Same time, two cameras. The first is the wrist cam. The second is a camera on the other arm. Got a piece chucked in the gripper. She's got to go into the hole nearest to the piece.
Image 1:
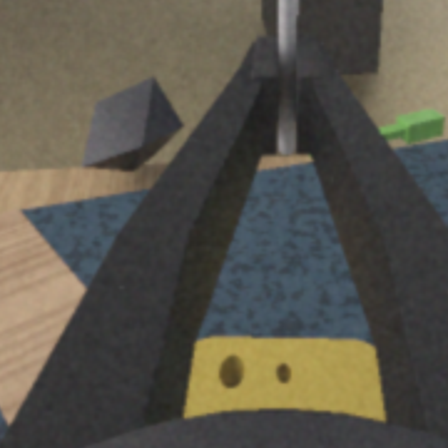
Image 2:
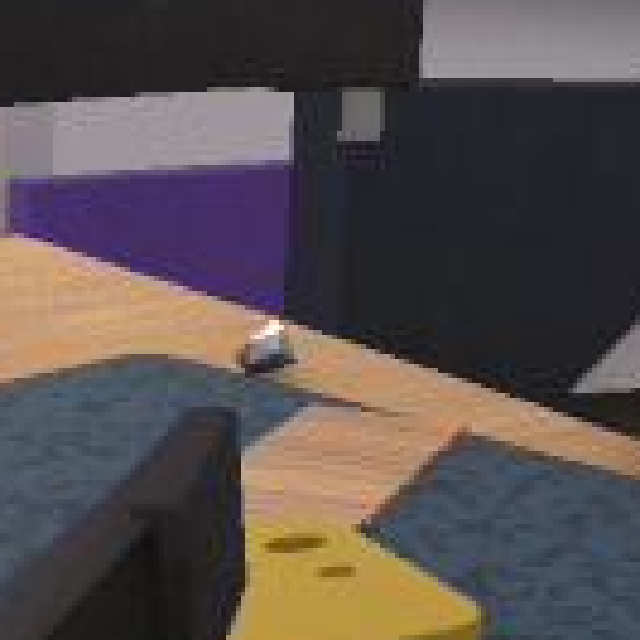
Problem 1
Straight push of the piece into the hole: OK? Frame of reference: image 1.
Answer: Yes. It's lined up and straight, so push it straight in.
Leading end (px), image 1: [286, 148]
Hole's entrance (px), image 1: [284, 372]
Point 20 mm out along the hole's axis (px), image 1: [284, 321]
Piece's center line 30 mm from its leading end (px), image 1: [287, 39]
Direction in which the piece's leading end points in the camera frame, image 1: [0.00, 0.91, 0.41]
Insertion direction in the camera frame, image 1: [0.00, 0.91, 0.41]
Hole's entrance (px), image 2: [338, 571]
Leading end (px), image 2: [360, 140]
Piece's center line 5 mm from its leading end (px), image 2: [362, 111]
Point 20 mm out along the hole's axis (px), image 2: [343, 466]
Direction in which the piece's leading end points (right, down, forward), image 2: [-0.07, 0.94, 0.35]
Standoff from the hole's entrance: 78 mm
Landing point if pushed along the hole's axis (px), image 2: [338, 571]
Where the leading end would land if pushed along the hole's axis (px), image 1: [284, 372]
